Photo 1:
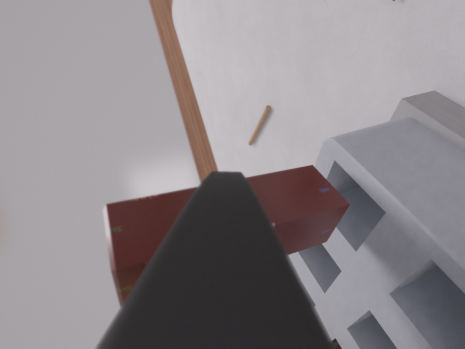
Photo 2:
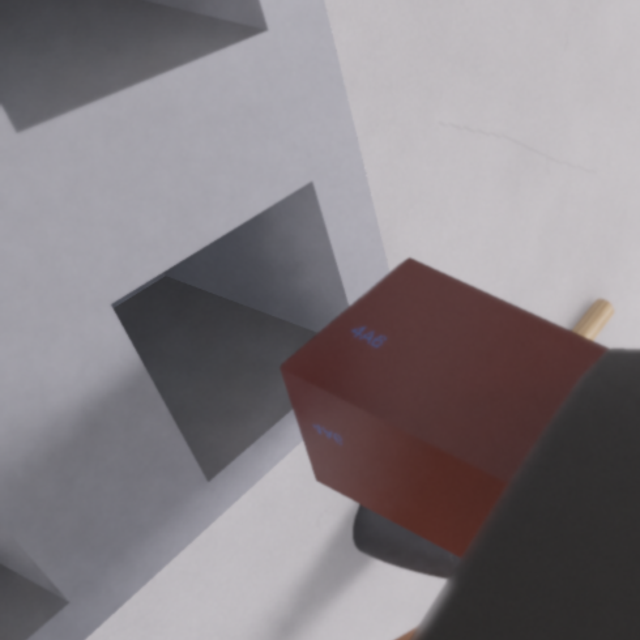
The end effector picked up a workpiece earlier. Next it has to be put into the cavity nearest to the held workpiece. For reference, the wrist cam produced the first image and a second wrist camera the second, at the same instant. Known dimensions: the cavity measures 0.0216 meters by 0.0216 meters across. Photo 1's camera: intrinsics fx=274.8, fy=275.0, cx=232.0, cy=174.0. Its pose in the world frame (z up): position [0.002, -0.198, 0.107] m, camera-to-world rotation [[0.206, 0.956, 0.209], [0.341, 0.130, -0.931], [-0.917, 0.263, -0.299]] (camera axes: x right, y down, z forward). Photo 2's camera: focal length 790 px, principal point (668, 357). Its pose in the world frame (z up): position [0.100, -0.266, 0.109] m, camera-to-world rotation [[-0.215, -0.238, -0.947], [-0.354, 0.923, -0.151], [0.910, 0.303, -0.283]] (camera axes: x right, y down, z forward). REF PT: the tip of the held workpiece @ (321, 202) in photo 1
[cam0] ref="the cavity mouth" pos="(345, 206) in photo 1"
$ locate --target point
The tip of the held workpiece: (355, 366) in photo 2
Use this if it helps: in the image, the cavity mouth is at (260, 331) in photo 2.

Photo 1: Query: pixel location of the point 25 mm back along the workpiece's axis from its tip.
(249, 221)

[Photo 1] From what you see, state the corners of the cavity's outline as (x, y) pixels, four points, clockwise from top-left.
(334, 159), (385, 212), (356, 252), (316, 202)

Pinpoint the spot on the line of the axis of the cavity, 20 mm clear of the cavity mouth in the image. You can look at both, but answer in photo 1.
(291, 226)

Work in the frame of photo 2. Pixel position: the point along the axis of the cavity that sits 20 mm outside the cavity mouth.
(432, 397)

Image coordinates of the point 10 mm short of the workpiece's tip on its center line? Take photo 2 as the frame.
(441, 409)

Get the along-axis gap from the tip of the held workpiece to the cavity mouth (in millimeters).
8.5

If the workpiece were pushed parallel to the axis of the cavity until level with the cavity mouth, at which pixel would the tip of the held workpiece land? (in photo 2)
(288, 340)

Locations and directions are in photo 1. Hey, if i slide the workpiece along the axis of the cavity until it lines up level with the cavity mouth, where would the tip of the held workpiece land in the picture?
(343, 194)

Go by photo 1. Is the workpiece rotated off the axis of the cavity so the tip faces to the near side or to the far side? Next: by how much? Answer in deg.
7° to the far side

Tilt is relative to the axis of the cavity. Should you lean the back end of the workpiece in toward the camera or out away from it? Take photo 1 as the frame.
away

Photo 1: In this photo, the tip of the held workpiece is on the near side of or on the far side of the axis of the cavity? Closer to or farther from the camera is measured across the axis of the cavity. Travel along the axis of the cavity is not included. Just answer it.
Near side

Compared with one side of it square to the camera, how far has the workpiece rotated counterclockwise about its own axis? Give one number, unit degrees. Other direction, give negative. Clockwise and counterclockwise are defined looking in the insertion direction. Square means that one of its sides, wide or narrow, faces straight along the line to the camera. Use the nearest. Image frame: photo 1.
+34

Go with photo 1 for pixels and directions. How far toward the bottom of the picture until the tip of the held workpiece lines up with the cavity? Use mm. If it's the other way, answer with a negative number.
+3.5

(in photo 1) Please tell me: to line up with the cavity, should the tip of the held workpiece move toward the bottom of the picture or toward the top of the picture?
Down

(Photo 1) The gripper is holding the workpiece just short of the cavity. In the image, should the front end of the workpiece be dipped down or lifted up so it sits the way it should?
up

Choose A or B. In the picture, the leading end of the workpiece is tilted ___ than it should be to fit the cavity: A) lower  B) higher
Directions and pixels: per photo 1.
A

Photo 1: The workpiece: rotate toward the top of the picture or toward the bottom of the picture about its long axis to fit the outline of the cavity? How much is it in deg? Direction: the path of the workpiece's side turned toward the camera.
3° down

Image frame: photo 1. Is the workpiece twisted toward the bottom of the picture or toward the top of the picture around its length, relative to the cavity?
Up
